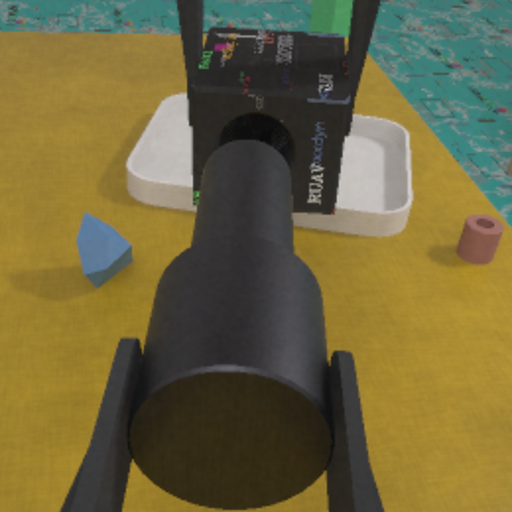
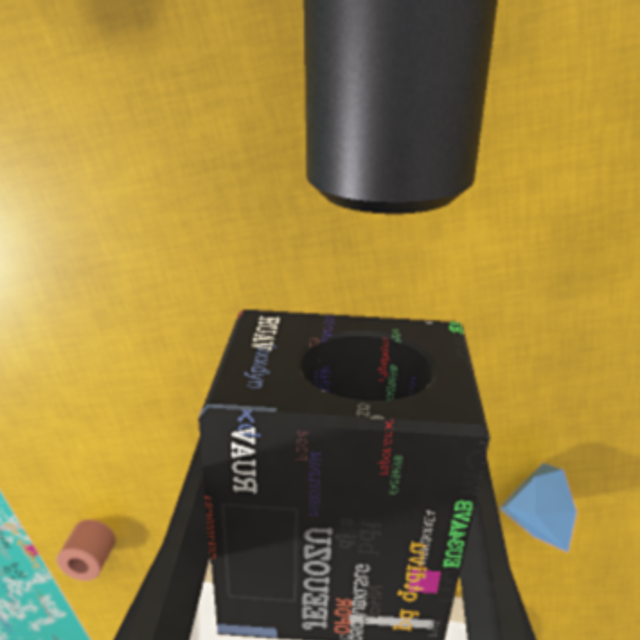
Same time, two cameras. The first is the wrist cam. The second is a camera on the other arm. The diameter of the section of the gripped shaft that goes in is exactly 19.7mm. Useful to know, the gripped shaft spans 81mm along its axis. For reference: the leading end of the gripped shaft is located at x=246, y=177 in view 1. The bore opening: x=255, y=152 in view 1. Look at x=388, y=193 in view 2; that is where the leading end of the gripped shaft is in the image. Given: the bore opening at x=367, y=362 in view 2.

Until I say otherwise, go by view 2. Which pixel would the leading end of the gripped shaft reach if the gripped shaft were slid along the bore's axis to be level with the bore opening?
x=371, y=386
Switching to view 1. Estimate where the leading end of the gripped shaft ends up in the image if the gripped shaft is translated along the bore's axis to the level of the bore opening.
x=253, y=127
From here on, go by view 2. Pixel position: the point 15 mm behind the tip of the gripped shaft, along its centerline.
x=396, y=48
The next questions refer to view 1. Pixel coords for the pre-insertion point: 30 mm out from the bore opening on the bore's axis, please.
x=247, y=211
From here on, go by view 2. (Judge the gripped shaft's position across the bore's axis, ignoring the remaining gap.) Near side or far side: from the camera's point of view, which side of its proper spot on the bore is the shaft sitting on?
Near side
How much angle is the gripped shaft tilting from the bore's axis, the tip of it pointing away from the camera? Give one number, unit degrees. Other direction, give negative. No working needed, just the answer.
1
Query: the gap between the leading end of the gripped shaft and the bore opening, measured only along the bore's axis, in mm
27.0 mm
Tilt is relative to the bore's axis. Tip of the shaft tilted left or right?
Right
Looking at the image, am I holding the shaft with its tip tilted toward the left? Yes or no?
No
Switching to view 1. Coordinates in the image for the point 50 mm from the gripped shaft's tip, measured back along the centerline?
x=238, y=311
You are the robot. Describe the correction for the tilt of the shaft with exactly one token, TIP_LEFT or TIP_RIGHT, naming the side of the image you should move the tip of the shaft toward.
TIP_RIGHT
